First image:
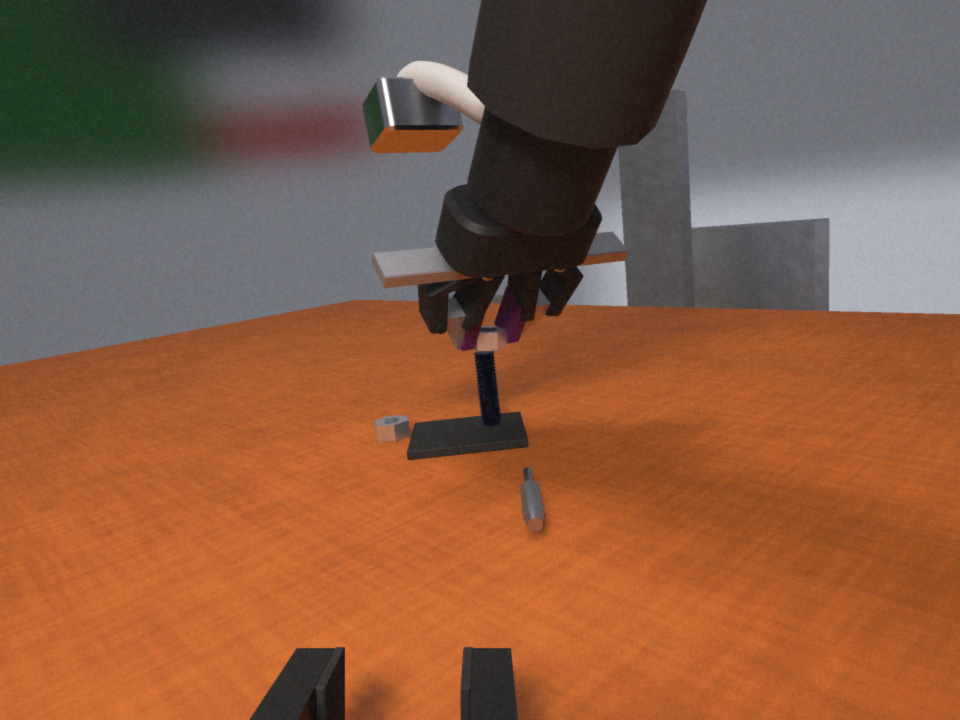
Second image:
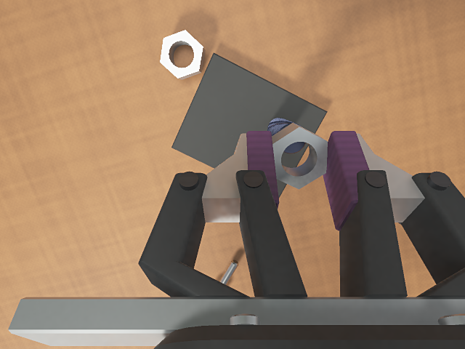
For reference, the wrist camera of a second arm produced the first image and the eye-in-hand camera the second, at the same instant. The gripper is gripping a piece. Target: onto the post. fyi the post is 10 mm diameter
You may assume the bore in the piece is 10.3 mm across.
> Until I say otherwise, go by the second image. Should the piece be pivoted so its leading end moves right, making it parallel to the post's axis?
Yes
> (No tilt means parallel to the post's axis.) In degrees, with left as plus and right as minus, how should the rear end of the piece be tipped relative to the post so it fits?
+2.9°
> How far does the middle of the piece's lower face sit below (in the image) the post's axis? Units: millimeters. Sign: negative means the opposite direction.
+3.8
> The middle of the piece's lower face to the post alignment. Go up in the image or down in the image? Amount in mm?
Up, 3.8 mm
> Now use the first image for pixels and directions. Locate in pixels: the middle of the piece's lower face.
(487, 347)
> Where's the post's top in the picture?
(483, 352)
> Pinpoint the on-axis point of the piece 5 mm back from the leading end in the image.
(486, 336)
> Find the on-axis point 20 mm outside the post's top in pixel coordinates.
(479, 310)
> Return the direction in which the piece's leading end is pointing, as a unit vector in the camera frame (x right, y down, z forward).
[0.02, 0.97, 0.26]
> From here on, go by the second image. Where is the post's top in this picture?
(291, 139)
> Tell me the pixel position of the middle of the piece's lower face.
(292, 152)
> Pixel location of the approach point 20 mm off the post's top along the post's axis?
(304, 148)
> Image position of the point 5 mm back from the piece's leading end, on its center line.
(296, 156)
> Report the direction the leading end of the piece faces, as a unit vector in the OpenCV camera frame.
[-0.02, -0.31, 0.95]
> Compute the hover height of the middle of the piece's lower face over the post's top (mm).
2.7 mm
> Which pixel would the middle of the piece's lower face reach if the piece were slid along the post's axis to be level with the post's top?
(291, 150)
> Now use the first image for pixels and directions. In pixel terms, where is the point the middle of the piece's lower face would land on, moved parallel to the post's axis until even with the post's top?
(487, 352)
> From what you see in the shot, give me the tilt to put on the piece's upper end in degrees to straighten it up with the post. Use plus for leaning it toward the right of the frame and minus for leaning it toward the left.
-4.7°
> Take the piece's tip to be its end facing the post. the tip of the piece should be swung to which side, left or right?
right
